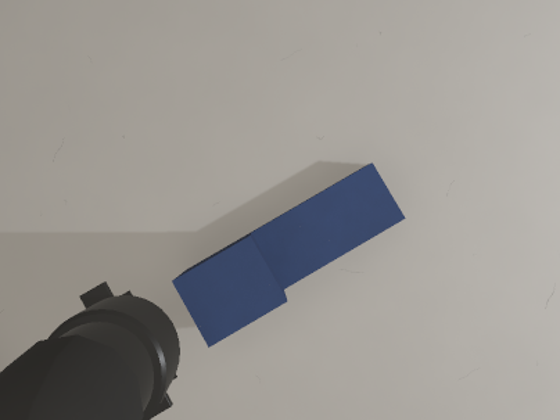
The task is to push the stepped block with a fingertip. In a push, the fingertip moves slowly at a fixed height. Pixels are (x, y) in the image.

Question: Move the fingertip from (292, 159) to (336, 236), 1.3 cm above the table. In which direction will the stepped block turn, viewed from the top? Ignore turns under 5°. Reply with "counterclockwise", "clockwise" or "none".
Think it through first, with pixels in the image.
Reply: In the image, it goes mostly down.
The center of mass is at (263, 264).
The push's line passes right of the center of mass.
Pushing down, right of the center of mass, turns it clockwise.
Answer: clockwise
